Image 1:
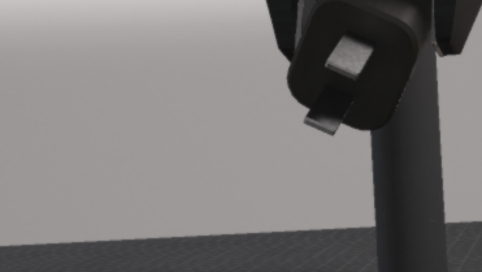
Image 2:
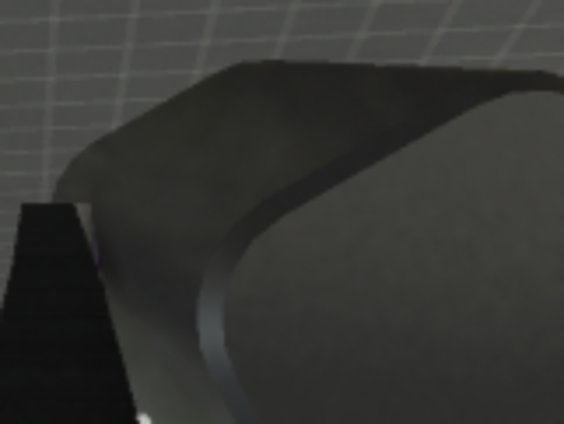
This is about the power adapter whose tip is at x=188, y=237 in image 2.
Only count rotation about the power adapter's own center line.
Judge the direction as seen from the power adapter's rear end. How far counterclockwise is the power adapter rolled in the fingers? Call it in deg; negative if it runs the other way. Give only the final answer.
30
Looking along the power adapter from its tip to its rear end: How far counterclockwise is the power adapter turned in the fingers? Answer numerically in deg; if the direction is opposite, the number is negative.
-30
